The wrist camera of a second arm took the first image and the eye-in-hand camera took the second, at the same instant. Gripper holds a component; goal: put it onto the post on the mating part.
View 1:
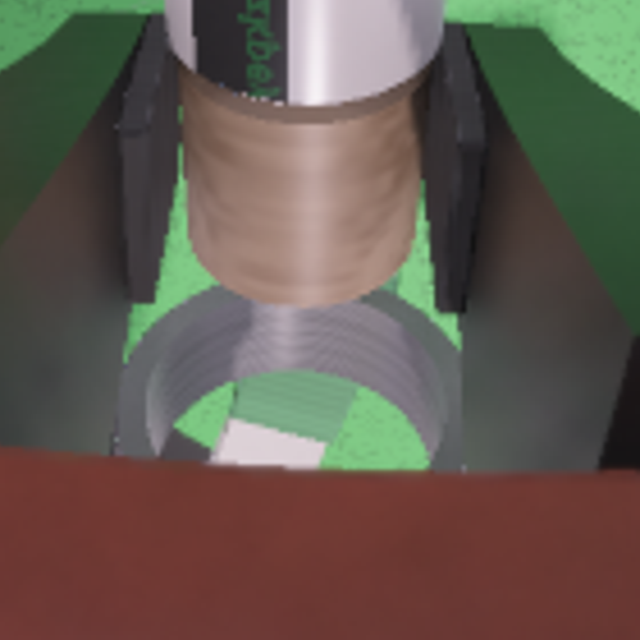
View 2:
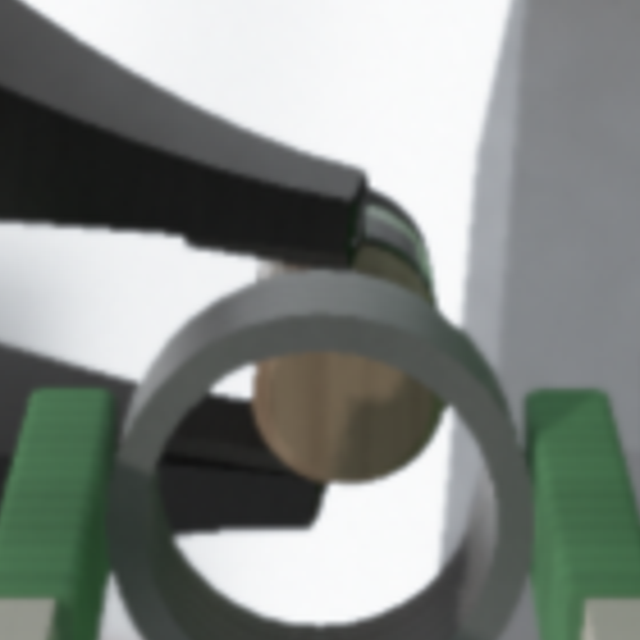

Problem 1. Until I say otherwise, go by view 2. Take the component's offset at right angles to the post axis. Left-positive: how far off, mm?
3.4 mm
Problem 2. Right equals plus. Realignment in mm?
3.4 mm
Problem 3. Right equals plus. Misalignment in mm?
-3.4 mm
